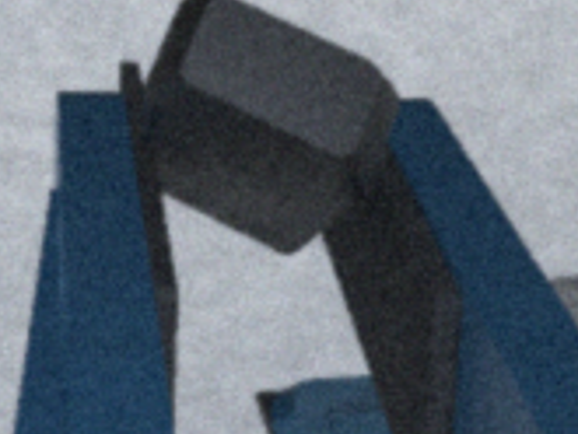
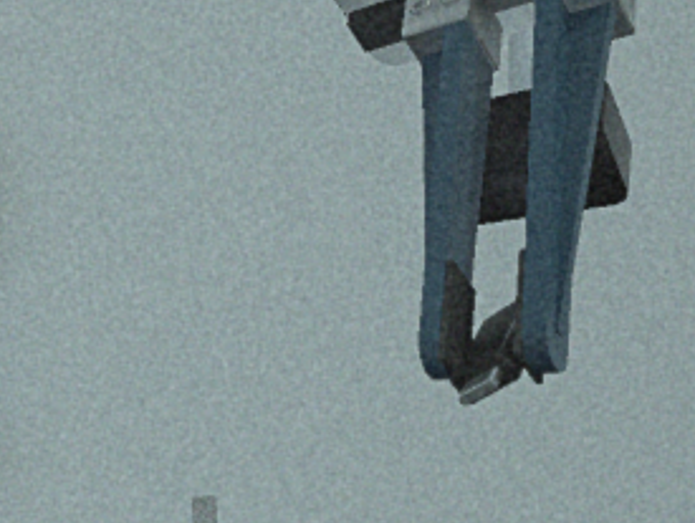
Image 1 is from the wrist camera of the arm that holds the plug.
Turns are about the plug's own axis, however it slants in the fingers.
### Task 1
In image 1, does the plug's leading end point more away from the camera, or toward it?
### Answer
Away
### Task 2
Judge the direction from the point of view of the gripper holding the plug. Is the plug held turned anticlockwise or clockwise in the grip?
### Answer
Clockwise
